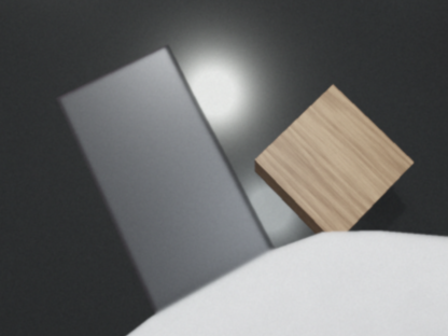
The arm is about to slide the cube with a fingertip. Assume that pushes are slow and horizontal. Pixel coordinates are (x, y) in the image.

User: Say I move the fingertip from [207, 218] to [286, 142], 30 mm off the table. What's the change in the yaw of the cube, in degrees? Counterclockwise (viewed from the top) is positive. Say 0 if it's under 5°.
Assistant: -35
